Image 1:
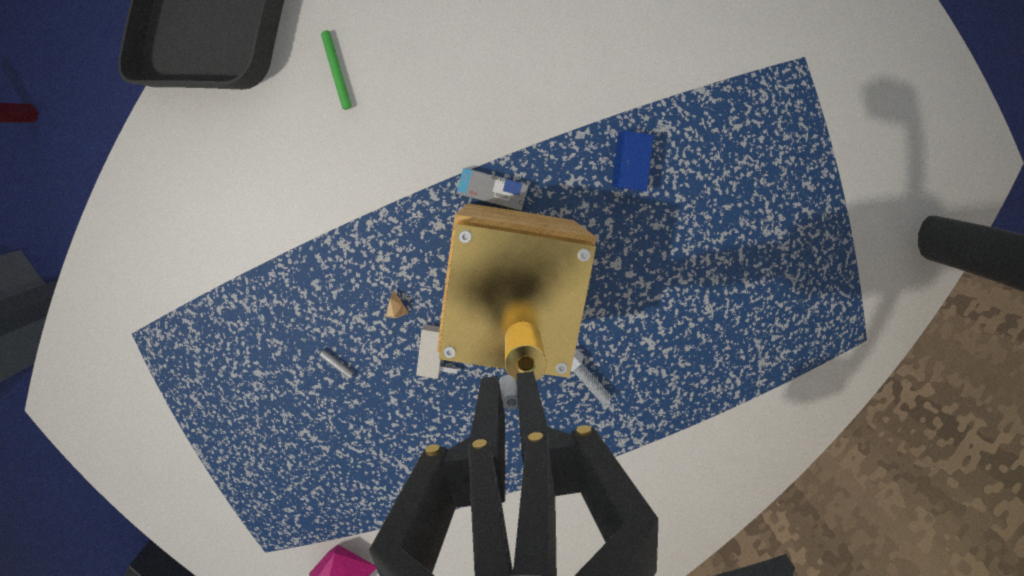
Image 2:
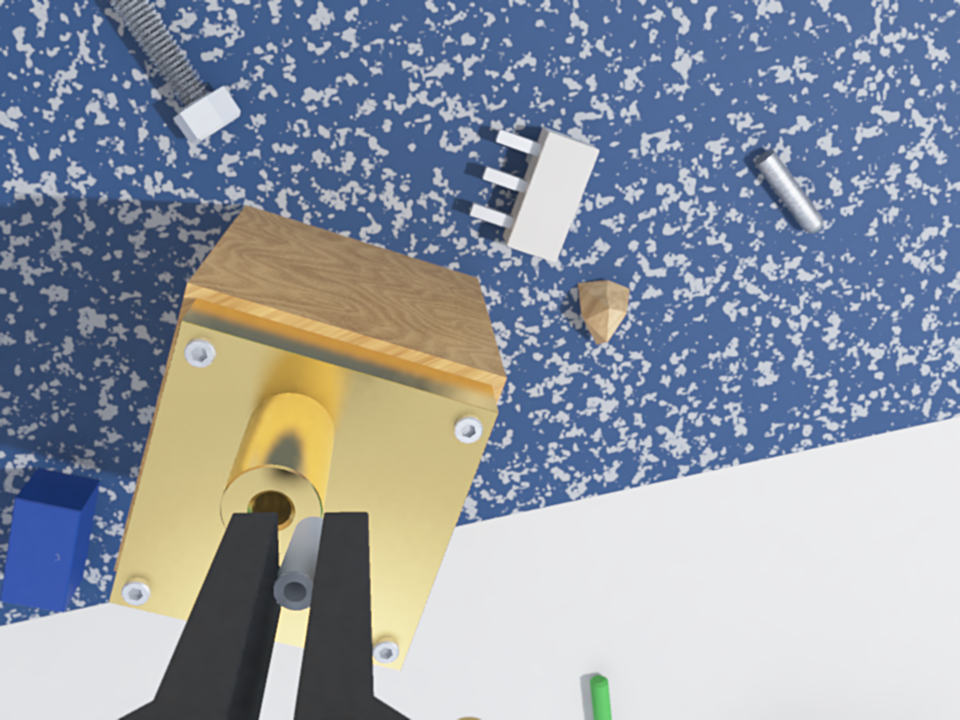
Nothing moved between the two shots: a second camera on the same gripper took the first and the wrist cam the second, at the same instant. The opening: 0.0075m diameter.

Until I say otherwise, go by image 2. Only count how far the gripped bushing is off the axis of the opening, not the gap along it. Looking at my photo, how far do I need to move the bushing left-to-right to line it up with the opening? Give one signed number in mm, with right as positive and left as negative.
-8.5 mm

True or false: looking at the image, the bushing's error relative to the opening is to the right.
True

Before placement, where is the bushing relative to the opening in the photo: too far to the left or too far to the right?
It's too far to the right.

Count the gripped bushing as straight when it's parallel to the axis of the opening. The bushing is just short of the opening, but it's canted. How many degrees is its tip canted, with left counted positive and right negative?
-5°

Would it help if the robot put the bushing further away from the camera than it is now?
Yes

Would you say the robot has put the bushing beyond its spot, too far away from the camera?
No
